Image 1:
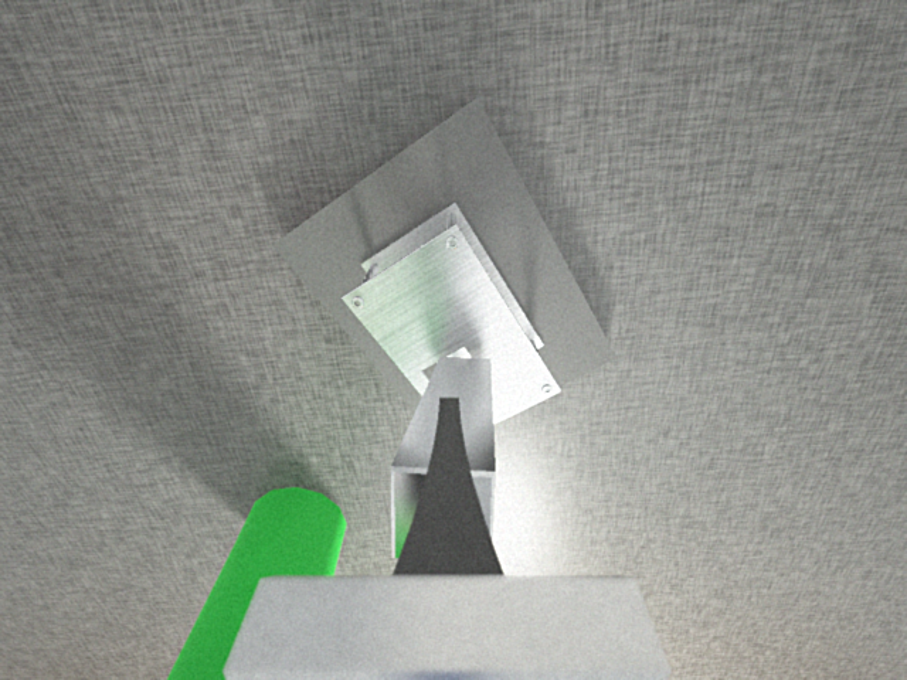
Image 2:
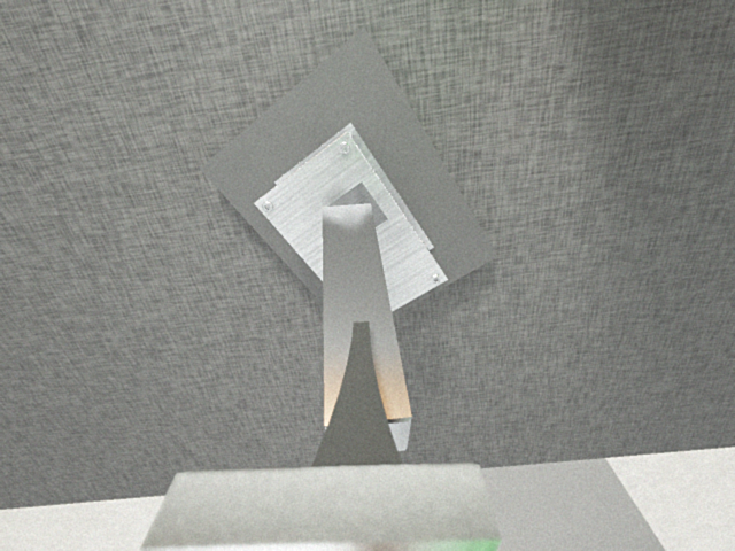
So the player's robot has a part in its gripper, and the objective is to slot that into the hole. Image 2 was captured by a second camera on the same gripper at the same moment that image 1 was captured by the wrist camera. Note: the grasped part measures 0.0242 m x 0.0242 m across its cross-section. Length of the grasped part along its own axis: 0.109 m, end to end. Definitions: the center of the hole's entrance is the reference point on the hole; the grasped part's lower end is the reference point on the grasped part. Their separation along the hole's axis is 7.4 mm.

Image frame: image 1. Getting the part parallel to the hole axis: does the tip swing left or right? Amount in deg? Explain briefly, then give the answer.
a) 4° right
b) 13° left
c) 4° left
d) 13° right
Tip at (465, 381)
30 mm back along its center line: (461, 402)
If it were straight, that would be at (467, 421)
The difference has a component of 5.0 px left
At about 2.41 px/mm, that's 5.0 / 2.41 = 2.1 mm
Its rear end leans asin(2.1 / 30) = 4° that way, so its tip points right
So: c
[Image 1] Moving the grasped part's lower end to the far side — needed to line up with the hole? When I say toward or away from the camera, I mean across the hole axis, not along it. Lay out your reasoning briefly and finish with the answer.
Image 1: tip at (465, 381), hole at (455, 377)
Image 2: tip at (347, 224), hole at (356, 214)
Let g be the gap along the axis, d the offset away from image 1's camera, and s the offset to the right in image 1
s ≈ 4.4 mm
In image 1 it looks 2.0 mm out along the axis: 0.55 g + 0.84 d - 0.02 s = 2.0
In image 2 it looks 5.2 mm out along the axis: 0.31 g - 0.94 d + 0.16 s = 5.2
Solving: g = 7.4 mm, d = -2.3 mm
So: Yes
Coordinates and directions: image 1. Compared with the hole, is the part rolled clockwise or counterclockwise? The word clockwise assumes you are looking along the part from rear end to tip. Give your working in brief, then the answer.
Across its tip, its midline runs from (441, 380) to (488, 382)
Matched to the hole, that would run from (445, 392) to (485, 370)
So it's rolled about 33° clockwise
So: Clockwise
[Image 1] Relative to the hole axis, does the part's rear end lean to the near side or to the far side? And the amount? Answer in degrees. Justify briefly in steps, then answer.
Tip at (465, 381)
30 mm back along its center line: (461, 402)
If it were straight, that would be at (467, 421)
The difference has a component of 16.7 px to the near side
At about 1.93 px/mm, that's 16.7 / 1.93 = 8.7 mm
Its rear end leans asin(8.7 / 30) = 17° that way, so its tip points to the far side
So: 17° to the near side
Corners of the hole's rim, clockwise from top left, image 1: (420, 371), (463, 346), (490, 383), (448, 405)
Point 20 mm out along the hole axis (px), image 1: (456, 401)
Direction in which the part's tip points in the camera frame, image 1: [0.07, -0.20, 0.98]
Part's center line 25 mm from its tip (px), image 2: (351, 255)
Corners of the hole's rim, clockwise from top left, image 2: (323, 209), (361, 181), (388, 220), (351, 244)
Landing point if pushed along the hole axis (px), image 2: (348, 219)
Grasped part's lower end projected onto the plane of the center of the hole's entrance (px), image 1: (464, 373)
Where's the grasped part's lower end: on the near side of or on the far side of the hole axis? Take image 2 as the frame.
Far side
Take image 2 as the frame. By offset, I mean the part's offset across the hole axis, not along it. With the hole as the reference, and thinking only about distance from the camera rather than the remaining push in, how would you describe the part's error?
Further from the camera than the target
